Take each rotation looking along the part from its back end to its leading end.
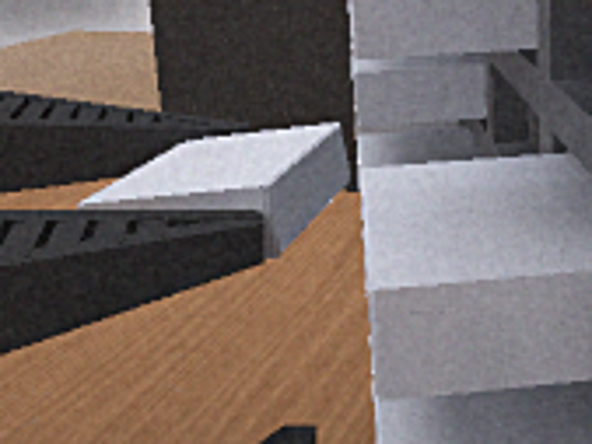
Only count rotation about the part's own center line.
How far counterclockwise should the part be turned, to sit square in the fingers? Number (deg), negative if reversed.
-5
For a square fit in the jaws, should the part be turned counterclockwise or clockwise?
Clockwise
